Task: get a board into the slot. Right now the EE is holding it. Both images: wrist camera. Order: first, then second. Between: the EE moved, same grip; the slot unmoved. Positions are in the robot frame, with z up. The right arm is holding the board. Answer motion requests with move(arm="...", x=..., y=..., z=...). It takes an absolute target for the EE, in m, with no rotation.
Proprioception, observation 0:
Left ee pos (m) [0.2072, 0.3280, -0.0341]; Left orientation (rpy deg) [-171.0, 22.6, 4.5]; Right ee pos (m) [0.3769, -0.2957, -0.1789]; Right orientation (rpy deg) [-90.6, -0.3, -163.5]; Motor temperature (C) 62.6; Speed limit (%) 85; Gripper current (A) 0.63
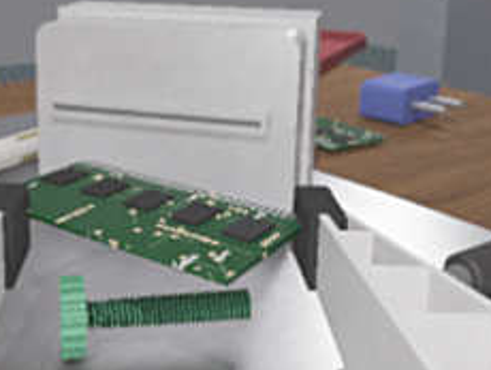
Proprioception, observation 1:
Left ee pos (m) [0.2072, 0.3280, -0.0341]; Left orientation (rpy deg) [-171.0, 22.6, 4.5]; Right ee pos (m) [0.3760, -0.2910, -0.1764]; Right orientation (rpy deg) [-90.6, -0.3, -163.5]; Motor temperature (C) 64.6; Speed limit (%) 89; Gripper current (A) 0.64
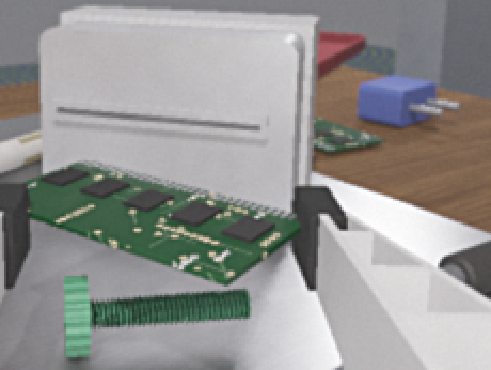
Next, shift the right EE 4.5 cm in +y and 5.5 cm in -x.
move(arm="right", x=0.3210, y=-0.2460, z=-0.1764)
